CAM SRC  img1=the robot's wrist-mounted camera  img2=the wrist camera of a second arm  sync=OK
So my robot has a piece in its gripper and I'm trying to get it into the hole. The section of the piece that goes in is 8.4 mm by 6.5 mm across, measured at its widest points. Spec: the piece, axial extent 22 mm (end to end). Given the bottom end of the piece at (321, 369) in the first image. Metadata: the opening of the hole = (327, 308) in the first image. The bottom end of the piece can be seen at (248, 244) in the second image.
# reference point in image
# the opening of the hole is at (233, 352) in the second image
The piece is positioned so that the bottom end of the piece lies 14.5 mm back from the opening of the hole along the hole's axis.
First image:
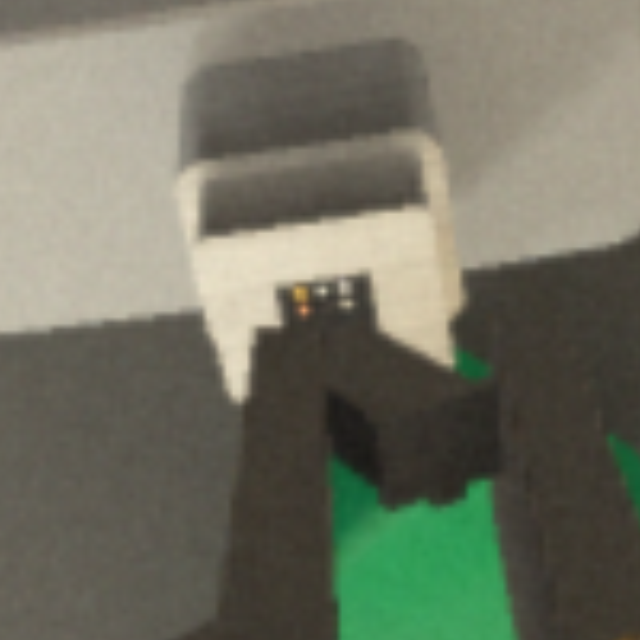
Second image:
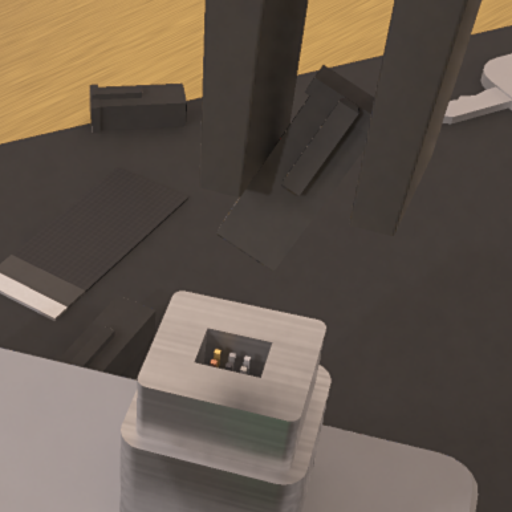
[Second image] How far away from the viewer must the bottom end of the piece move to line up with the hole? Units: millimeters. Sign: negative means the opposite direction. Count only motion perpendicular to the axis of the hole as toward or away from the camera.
-4.6
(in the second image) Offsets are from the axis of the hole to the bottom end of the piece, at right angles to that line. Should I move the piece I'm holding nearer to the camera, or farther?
I should move it nearer.
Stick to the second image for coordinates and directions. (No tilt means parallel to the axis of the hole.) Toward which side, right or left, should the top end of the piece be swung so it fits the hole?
left
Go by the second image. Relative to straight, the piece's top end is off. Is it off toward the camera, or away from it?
away
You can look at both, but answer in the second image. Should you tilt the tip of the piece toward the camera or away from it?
away
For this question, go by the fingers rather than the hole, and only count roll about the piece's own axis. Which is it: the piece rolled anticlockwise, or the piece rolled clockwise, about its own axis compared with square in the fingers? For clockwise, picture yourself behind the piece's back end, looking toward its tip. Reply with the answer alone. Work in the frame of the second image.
anticlockwise
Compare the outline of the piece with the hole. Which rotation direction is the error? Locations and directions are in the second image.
Clockwise
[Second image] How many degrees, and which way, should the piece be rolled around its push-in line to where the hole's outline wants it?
4° counterclockwise.
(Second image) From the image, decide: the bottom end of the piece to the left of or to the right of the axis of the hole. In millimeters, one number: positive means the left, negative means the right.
-0.3
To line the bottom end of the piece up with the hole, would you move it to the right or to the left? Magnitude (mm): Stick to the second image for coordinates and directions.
left, 0.3 mm
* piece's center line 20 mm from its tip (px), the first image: (431, 439)
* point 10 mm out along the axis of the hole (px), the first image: (332, 377)
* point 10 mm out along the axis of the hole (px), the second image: (240, 295)
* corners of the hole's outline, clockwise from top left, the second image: (207, 327), (272, 342), (260, 378), (193, 362)
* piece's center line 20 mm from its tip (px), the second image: (344, 111)
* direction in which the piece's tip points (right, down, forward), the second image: [-0.45, 0.71, 0.54]
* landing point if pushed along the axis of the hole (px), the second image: (238, 328)
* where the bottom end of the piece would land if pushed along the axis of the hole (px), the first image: (315, 269)
